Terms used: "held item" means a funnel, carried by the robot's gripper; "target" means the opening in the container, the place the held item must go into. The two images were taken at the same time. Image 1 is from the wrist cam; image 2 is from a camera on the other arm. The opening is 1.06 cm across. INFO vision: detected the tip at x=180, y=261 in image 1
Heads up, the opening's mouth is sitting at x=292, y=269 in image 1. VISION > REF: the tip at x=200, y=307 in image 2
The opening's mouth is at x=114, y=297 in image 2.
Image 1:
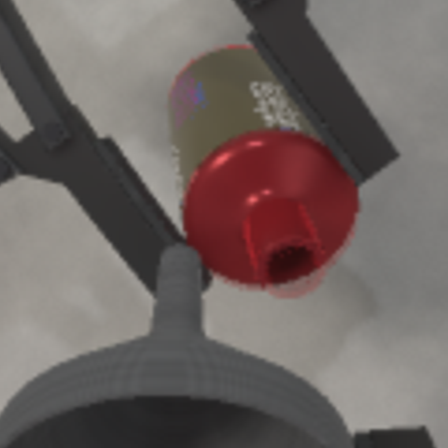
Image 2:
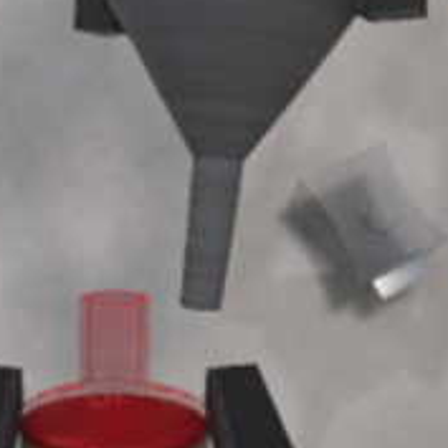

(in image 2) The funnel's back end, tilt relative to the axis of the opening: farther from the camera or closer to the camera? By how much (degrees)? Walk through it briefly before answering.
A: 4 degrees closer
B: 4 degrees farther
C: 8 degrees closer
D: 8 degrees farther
If it were straight, the funnel would be seen about 75° from end-on
It's seen about 79° from end-on
Its back end leans 79 - 75 = 4° farther from the camera, so its tip points closer to the camera
=> B

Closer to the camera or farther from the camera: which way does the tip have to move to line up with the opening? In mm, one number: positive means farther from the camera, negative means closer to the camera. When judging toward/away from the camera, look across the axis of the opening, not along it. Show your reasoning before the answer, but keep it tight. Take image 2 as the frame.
Image 2: tip at x=200, y=307, opening at x=114, y=297
Image 1: tip at x=180, y=261, opening at x=292, y=269
Let g be the gap along the axis, d the offset away from image 2's camera, and s the offset to the right in image 2
s ≈ 16.6 mm
In image 2 it looks -2.3 mm out along the axis: 0.97 g + 0.24 d - 0.01 s = -2.3
In image 1 it looks -8.6 mm out along the axis: 0.48 g + 0.85 d + 0.2 s = -8.6
Solving: g = 1.5 mm, d = -14.9 mm
=> 14.9

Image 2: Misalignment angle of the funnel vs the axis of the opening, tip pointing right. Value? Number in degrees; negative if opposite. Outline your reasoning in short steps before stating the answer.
Tip at x=200, y=307
50 mm back along its center line: x=229, y=45
If it were straight, that would be at x=198, y=41
The difference has a component of 32.5 px right
At about 5.27 px/mm, that's 32.5 / 5.27 = 6.2 mm
Its back end leans asin(6.2 / 50) = 7° that way, so its tip points left
=> -7

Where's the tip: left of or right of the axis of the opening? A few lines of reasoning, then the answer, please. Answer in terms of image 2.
Tip at x=200, y=307, opening at x=114, y=297
Gap along the axis ≈ 1.6 mm
Pushed straight in, it lands at x=200, y=315
Its miss has a component of 85.9 px right
Scale that way ≈ 5.19 px/mm
Offset = 85.9 / 5.19 = 16.6 mm
=> Right
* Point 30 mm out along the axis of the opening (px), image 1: x=320, y=346
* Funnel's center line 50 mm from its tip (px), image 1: x=172, y=435
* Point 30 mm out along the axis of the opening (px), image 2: x=114, y=156
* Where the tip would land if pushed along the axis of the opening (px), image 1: x=179, y=257

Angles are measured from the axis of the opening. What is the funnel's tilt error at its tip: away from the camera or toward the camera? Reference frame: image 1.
The tip is off by 5° toward the camera.

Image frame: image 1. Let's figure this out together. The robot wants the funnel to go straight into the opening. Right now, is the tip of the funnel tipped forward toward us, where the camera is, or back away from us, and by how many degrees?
Forward toward us, 5 degrees.

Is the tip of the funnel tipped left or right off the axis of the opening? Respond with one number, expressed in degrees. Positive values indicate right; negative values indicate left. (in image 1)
6

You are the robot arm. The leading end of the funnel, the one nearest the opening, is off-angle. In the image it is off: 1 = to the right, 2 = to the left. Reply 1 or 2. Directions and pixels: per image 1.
1
